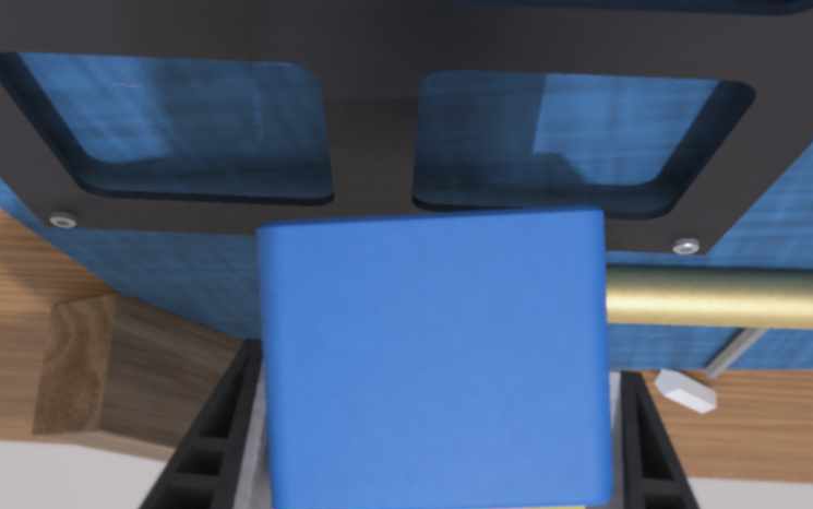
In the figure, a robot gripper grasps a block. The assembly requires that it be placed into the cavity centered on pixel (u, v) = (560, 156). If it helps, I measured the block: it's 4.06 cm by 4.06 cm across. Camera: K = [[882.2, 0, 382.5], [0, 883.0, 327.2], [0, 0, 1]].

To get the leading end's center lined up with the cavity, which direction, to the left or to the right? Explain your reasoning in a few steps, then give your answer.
Leading end at (426, 224), cavity at (560, 156)
Gap along the axis ≈ 16.3 mm
Pushed straight in, it lands at (429, 118)
Its miss has a component of 131.4 px to the left
Scale that way ≈ 6.86 px/mm
Offset = 131.4 / 6.86 = 19.2 mm
So: right
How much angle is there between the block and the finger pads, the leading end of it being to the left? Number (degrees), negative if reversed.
+7
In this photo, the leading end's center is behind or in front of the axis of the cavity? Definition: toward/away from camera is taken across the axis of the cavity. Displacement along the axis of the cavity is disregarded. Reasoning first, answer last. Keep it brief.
Leading end at (426, 224), cavity at (560, 156)
Gap along the axis ≈ 16.3 mm
Pushed straight in, it lands at (429, 118)
Its miss has a component of 40.5 px toward the viewer
Scale that way ≈ 3.34 px/mm
Offset = 40.5 / 3.34 = 12.1 mm
So: in front
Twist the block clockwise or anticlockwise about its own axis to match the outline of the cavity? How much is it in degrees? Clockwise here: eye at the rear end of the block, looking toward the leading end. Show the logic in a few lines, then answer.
Across its leading end, its midline runs from (283, 231) to (570, 217)
Matched to the cavity, that would run from (283, 231) to (569, 217)
So it's rolled about 2° anticlockwise
So: clockwise, 2°
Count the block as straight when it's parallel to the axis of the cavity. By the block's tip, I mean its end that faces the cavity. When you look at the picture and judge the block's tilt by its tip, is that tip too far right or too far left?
The tip is too far left.
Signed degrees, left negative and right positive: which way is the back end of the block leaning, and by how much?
+3°
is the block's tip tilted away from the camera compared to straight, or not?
no
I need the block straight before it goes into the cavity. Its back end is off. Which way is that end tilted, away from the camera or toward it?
Away from the camera.
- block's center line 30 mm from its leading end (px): (435, 442)
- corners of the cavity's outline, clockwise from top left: (420, 68), (768, 82), (663, 221), (410, 210)
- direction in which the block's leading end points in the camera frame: [-0.05, -1.00, -0.05]
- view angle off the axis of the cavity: 63°
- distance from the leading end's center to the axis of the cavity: 22.7 mm
